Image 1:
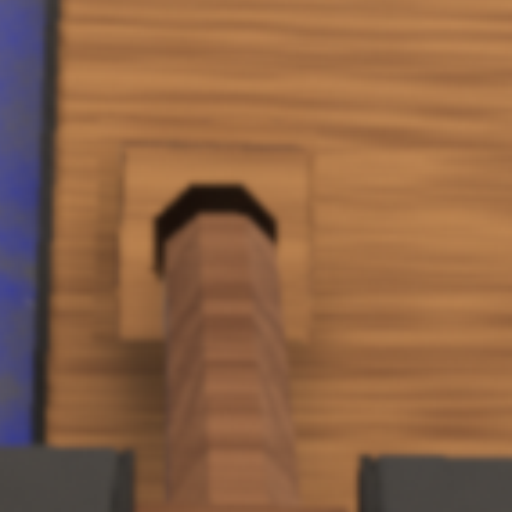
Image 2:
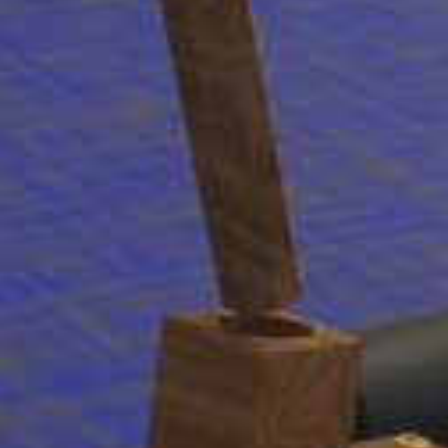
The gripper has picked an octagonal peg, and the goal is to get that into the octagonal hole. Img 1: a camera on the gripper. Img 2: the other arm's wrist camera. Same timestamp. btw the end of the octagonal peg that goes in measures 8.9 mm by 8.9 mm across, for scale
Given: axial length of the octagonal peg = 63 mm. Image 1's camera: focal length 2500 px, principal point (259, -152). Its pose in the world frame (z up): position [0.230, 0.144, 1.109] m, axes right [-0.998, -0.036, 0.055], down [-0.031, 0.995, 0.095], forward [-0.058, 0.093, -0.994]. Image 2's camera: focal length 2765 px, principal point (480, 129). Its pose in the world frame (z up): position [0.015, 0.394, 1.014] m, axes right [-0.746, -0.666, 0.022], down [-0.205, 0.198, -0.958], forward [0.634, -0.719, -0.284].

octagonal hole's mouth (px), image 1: (215, 246)
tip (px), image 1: (220, 264)
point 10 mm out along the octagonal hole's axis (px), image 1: (220, 255)
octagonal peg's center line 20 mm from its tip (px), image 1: (226, 394)
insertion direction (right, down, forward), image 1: [-0.06, 0.08, 0.99]
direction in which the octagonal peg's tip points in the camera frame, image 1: [-0.04, -0.32, 0.95]
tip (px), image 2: (263, 294)
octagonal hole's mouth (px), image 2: (264, 325)
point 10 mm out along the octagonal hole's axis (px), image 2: (276, 235)
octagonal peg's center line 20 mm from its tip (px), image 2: (231, 130)
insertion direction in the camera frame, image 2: [-0.14, 0.98, 0.15]
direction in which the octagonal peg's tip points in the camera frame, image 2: [0.14, 0.89, 0.44]
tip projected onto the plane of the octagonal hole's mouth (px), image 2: (258, 326)
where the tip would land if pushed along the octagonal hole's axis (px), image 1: (218, 260)
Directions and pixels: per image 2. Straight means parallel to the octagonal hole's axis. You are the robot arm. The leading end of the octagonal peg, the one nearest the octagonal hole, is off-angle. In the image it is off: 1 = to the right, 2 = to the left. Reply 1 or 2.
1
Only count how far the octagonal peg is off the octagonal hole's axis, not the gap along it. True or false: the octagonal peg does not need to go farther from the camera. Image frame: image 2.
False
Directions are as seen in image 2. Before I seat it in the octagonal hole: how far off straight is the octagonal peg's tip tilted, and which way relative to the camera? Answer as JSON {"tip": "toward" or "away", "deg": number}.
{"tip": "away", "deg": 17}
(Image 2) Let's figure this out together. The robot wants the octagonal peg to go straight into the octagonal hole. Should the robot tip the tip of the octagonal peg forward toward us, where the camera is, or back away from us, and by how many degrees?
Forward toward us, 17 degrees.
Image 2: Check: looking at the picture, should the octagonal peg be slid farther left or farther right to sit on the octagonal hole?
Farther right
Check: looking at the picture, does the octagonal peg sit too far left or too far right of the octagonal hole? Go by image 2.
Too far left
